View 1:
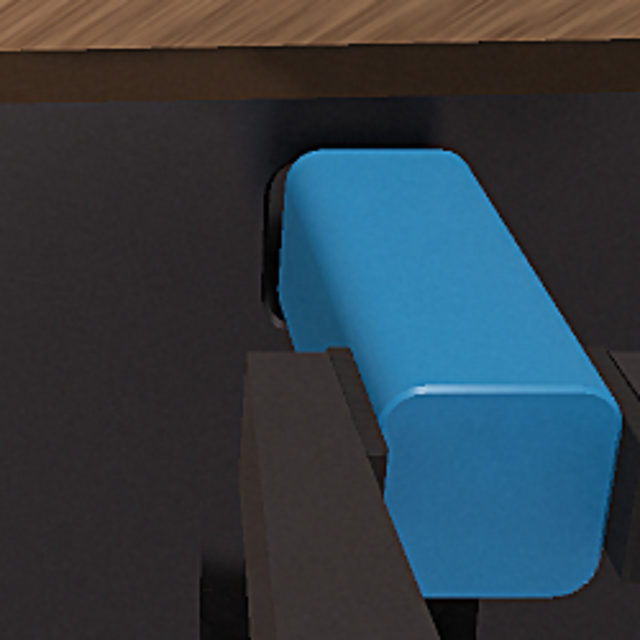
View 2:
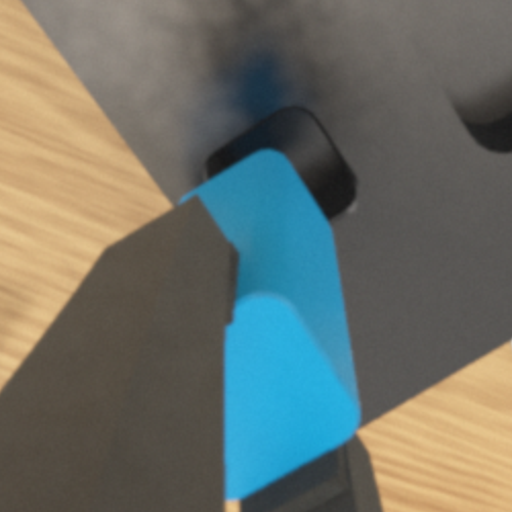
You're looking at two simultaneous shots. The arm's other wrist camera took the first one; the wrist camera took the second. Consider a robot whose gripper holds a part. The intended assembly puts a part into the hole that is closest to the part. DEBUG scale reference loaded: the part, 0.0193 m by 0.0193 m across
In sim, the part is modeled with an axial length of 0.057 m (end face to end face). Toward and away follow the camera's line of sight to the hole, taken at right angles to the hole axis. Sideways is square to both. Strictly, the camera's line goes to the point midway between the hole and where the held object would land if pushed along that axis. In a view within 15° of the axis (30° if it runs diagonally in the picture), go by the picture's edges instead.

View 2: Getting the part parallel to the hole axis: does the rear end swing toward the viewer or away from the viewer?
Away

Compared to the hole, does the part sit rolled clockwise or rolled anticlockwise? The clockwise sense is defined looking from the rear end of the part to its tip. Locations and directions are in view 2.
Clockwise

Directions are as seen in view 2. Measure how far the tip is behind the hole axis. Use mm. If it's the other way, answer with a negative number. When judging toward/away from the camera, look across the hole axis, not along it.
3

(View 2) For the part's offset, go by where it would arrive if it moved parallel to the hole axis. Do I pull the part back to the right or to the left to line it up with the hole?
right

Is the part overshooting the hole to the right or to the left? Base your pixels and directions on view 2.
left

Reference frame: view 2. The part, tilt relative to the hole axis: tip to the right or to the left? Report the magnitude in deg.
1 degree right

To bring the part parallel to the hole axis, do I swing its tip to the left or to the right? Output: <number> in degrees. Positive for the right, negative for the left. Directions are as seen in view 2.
-1

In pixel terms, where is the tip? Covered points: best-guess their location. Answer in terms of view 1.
(372, 235)

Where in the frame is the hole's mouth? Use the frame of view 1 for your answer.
(358, 245)

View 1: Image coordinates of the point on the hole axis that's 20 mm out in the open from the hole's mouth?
(382, 317)

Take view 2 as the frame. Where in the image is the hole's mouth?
(282, 183)

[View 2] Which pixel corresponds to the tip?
(255, 224)

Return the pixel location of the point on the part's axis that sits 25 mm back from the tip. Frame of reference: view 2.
(251, 284)

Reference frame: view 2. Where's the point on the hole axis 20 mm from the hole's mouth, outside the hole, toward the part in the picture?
(286, 226)

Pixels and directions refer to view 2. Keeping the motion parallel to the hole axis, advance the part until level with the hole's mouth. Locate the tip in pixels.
(255, 201)

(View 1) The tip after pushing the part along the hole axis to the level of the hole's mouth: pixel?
(360, 200)
